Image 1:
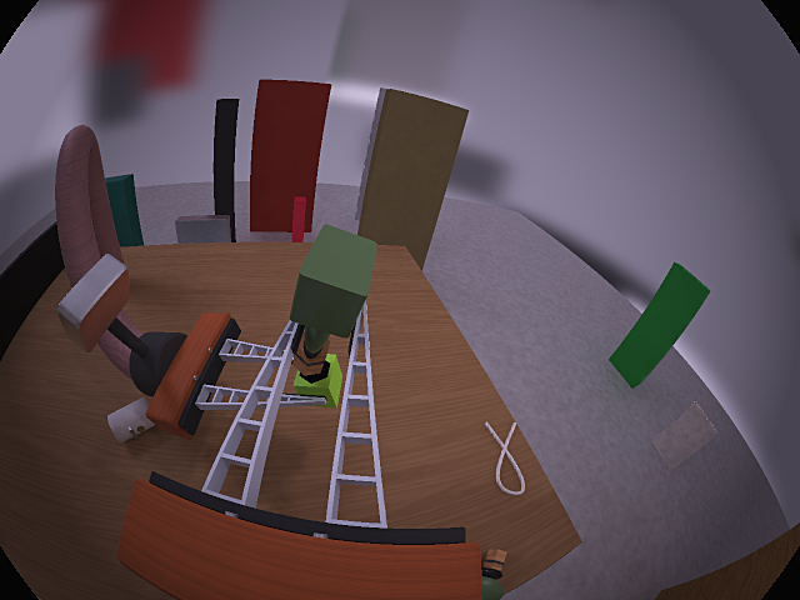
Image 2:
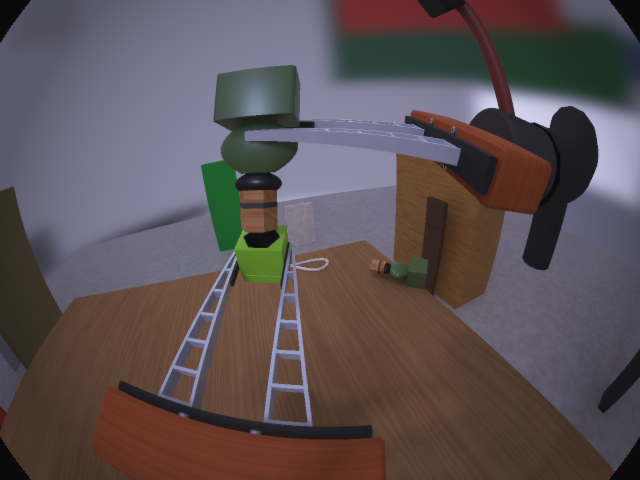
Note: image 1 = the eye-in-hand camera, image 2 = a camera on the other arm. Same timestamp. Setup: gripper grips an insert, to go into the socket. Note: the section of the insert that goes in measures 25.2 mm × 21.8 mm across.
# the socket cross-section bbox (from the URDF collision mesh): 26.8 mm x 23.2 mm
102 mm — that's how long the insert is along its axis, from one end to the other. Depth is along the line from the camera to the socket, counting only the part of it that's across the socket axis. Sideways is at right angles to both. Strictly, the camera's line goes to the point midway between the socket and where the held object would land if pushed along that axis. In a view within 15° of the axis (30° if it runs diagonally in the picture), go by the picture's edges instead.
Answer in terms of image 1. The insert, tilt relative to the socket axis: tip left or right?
left
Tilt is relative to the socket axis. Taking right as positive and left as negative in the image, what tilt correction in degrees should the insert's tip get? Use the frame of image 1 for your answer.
21°
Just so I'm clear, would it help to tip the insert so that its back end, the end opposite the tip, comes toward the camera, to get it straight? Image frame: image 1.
No
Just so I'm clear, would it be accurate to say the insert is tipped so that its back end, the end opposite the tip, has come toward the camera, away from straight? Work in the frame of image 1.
Yes
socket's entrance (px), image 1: (314,369)
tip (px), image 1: (307,363)
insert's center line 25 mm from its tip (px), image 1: (313,343)
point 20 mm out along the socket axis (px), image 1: (308,353)
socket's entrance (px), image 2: (261,236)
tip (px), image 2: (259,229)
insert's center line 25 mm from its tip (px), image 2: (257,190)
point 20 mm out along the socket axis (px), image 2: (257,212)
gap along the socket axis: 8.9 mm
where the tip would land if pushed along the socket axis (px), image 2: (261,239)
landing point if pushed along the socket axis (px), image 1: (310,369)
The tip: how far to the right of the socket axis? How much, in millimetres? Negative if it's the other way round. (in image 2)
-0.5
